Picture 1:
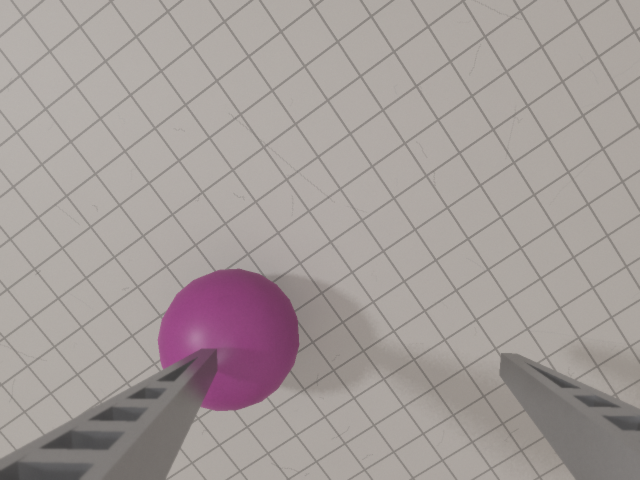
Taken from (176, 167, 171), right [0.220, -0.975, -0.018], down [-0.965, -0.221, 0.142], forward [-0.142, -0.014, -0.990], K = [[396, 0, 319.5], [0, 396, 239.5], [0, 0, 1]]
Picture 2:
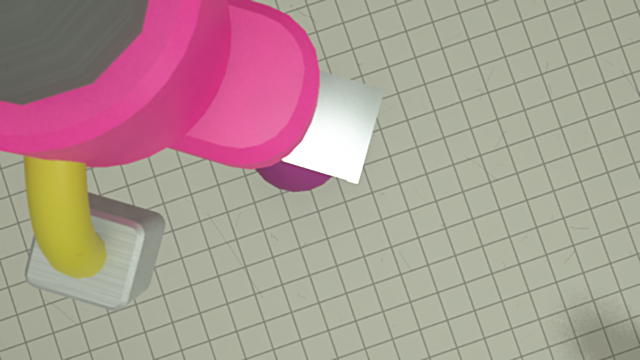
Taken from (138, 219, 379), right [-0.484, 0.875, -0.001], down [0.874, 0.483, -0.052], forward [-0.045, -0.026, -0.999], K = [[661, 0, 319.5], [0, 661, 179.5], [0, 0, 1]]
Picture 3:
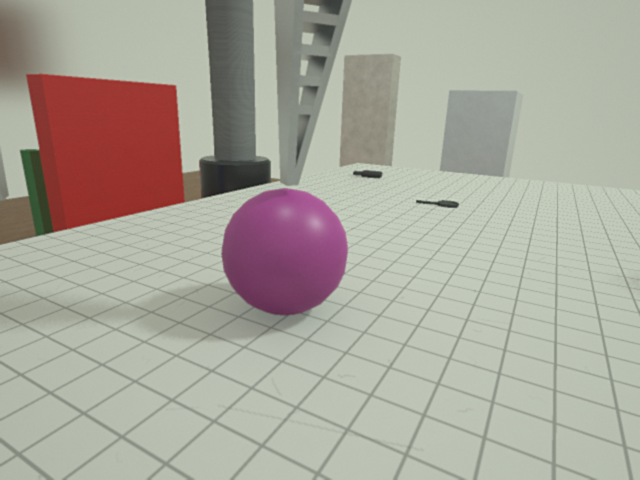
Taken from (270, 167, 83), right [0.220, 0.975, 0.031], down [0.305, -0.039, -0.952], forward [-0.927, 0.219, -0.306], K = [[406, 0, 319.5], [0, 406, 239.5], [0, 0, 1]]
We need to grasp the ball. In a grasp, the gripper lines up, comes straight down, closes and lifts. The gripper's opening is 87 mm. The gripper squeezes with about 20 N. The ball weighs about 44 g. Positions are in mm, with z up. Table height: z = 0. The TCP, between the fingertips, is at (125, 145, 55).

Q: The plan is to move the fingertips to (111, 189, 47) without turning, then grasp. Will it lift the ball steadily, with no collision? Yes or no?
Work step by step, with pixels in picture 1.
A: Open fingertips: (88, 360) and (350, 365)
Their height above the table: 47 mm
Way in: clear.
The fingers overlap it by 5 mm from their tips.
They meet a corner or a slope.
That's too steep for friction to hold.
Answer: No

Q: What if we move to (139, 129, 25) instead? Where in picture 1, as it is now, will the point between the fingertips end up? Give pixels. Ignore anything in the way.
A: (401, 301)

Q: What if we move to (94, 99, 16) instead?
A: (440, 412)

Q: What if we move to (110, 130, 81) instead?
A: (412, 477)

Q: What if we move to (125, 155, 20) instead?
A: (326, 316)

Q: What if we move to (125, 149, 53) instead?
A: (345, 356)

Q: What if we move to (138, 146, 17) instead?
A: (356, 289)

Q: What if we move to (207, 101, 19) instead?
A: (517, 139)
